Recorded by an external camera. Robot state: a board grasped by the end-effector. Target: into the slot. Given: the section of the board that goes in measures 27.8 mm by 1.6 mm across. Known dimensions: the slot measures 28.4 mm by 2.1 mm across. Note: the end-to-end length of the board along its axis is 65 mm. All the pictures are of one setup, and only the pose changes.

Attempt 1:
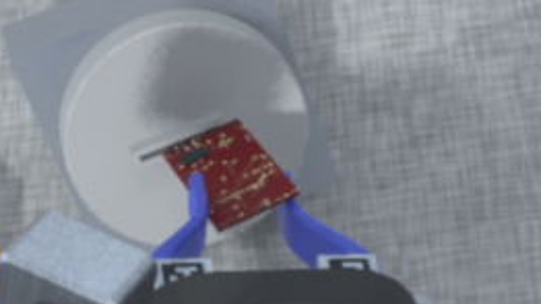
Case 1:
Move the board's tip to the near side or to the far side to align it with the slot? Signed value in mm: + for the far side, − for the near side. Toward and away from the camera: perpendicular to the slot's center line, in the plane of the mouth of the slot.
0.7
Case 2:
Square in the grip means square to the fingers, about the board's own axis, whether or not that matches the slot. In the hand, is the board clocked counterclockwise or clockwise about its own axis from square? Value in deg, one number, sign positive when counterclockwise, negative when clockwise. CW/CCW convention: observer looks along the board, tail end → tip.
23
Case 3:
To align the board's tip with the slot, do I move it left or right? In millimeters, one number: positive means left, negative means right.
6.9

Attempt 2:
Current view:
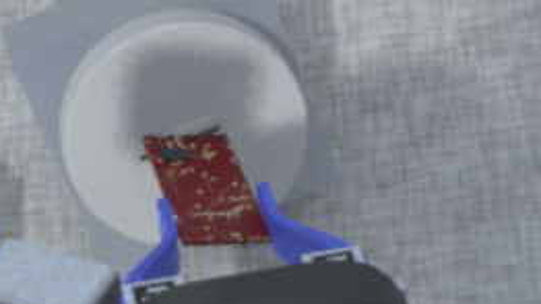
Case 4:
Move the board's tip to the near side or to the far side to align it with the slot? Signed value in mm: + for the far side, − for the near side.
3.6
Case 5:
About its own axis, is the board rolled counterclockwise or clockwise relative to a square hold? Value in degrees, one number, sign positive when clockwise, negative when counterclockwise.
10
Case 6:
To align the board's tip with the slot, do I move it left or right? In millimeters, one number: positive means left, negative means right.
2.0

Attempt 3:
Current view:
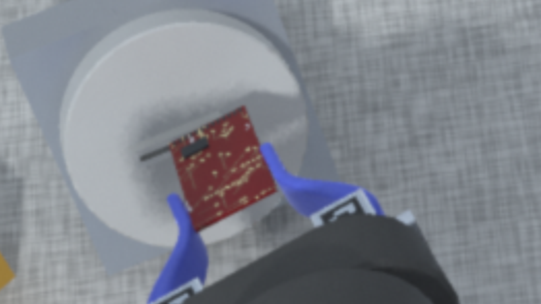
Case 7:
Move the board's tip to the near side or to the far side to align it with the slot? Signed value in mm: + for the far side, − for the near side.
6.0
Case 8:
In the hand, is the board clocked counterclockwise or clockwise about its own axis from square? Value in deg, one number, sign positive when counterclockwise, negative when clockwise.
0
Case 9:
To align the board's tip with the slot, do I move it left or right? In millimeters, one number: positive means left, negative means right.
10.5

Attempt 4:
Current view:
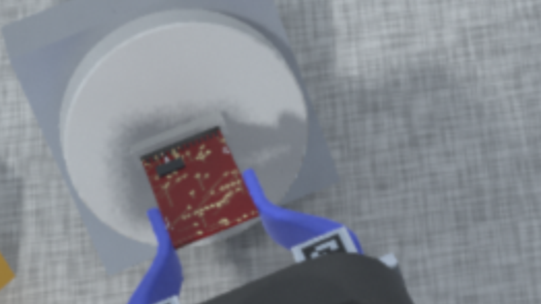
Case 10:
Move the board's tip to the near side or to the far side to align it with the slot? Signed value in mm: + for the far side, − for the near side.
0.0
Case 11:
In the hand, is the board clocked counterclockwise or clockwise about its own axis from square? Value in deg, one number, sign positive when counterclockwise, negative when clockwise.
0
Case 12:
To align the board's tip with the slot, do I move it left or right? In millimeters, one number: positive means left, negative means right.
0.0

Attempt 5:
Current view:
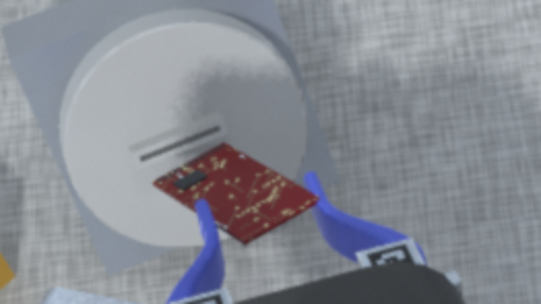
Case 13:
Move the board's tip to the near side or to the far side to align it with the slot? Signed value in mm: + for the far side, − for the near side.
0.0
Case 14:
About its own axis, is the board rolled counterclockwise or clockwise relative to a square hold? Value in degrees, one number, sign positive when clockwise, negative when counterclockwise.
-8
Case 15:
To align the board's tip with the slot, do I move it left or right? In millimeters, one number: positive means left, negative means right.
0.0

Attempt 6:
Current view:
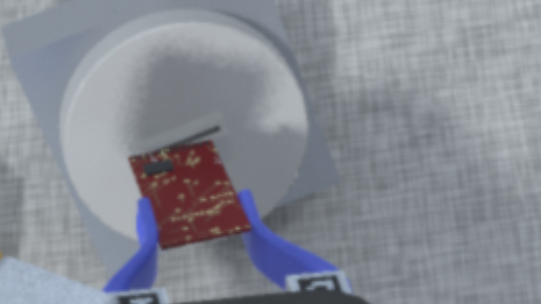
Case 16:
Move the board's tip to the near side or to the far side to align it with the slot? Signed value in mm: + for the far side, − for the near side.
3.4
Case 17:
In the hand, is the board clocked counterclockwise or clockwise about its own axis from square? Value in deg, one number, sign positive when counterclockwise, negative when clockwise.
8
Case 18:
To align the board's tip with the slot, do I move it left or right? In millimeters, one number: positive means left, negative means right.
-3.9

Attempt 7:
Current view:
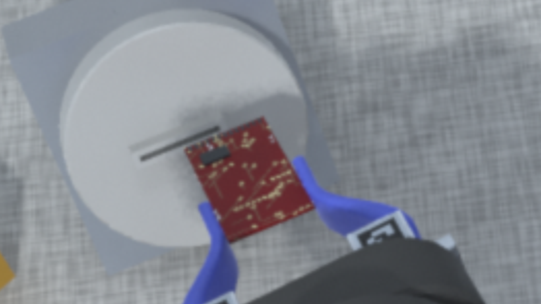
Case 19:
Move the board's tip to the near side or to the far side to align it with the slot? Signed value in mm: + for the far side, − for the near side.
5.4
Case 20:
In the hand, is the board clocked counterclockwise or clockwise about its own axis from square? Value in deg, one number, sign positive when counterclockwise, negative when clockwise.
-5
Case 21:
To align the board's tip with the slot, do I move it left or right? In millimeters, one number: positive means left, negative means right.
14.4

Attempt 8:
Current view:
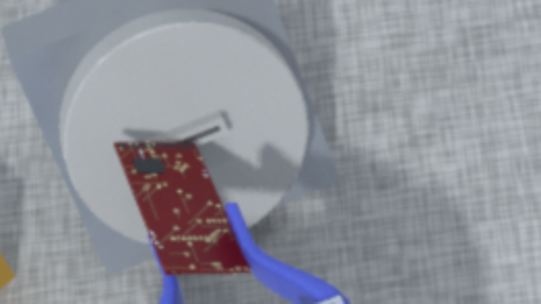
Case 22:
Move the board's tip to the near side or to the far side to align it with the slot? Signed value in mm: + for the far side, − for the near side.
5.2
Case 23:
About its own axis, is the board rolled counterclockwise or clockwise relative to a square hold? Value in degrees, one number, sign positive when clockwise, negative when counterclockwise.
27
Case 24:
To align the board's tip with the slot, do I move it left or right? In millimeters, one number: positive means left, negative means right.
-7.8
